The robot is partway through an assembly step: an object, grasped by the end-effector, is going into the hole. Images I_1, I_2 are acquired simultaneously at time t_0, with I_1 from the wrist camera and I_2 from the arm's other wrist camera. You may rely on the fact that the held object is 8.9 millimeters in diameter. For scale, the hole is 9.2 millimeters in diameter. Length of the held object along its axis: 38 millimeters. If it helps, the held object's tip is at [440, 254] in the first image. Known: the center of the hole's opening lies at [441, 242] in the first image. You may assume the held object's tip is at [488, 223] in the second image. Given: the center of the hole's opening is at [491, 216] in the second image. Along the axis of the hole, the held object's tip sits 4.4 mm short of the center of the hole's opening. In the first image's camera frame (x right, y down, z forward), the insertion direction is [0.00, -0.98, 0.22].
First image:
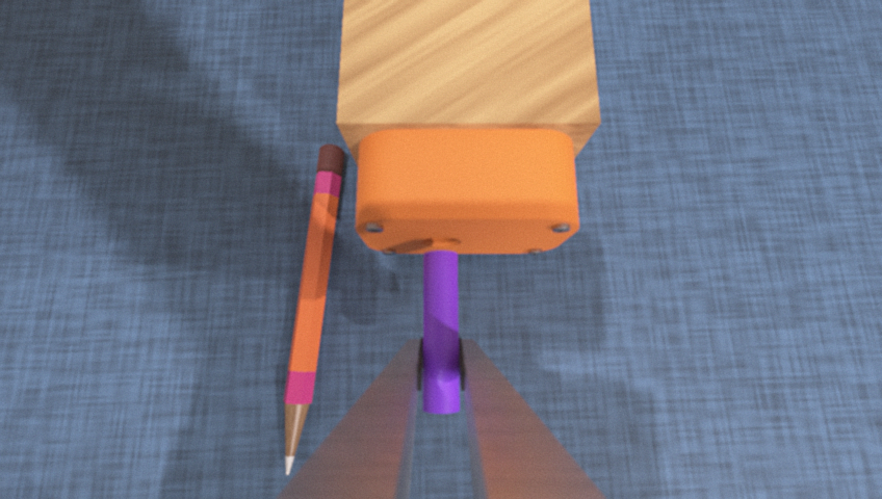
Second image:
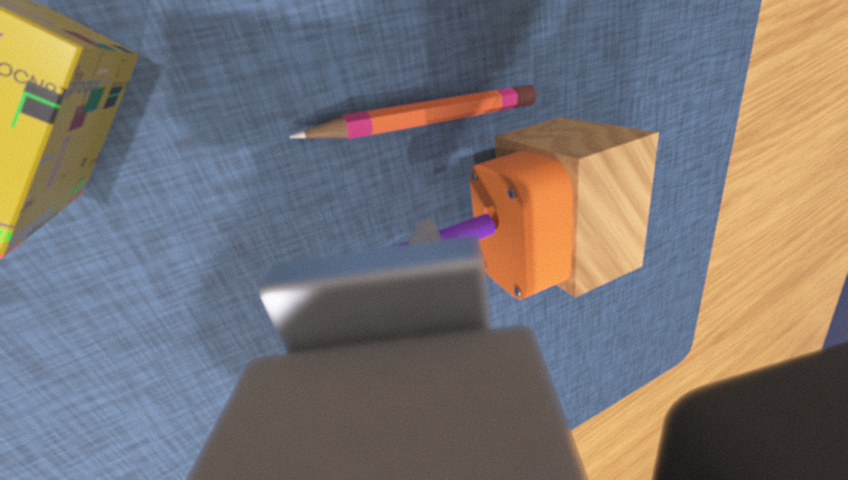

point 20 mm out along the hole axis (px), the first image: [441, 315]
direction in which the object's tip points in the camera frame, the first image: [-0.01, -0.98, 0.22]
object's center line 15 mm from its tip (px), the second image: [455, 236]
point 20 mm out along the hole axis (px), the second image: [448, 232]
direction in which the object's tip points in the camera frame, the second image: [0.90, -0.33, 0.29]
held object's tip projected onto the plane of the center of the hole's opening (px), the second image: [498, 220]
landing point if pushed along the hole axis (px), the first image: [440, 237]
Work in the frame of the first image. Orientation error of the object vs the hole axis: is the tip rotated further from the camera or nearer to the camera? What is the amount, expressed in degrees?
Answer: 0°
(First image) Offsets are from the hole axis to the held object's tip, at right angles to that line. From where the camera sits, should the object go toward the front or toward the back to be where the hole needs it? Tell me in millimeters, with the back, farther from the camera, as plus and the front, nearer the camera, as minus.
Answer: +5.1 mm
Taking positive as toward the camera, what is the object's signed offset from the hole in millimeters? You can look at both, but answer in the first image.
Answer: +5.1 mm
